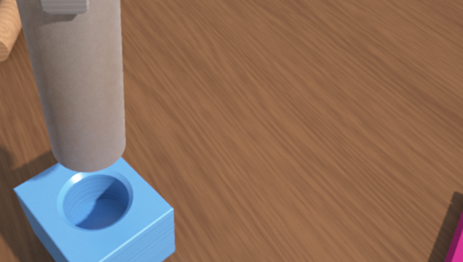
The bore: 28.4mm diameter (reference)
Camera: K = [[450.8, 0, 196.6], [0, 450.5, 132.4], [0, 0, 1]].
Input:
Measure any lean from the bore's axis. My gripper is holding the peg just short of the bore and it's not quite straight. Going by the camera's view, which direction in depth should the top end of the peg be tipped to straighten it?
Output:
Away from the camera
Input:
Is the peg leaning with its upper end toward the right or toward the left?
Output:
Its upper end is leaning toward the right.
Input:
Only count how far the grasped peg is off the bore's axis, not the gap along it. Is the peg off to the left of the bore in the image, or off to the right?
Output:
It's off to the right.
